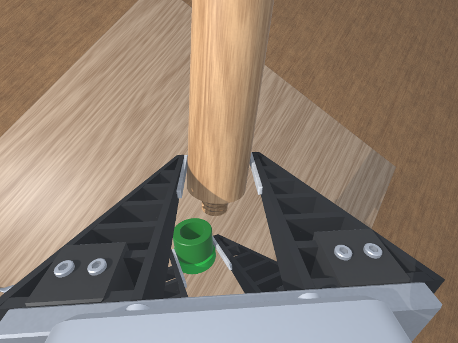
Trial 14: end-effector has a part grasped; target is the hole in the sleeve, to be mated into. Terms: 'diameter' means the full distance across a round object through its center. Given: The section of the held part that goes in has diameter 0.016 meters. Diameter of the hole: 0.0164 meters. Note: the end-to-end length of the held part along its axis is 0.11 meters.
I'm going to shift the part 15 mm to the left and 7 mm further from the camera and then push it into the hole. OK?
No. Tilt the part's back end 7 deg to the left, pivoting on its tip. Then make that move, and slide it straight in.

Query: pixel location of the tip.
(214, 208)

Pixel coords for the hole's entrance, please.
(192, 230)

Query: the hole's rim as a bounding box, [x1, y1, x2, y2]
[179, 222, 204, 239]

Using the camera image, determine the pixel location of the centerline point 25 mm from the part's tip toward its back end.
(217, 172)

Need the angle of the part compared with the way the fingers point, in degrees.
93

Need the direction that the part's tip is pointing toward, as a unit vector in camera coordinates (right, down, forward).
[-0.10, 0.87, 0.47]

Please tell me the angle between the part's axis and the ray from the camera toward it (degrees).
52

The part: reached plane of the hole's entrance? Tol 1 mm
No

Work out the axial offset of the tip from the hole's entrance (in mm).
22

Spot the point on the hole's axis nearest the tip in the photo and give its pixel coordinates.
(189, 204)

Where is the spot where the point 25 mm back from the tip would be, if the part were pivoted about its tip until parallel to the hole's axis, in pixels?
(212, 171)

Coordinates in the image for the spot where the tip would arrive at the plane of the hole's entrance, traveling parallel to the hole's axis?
(216, 235)
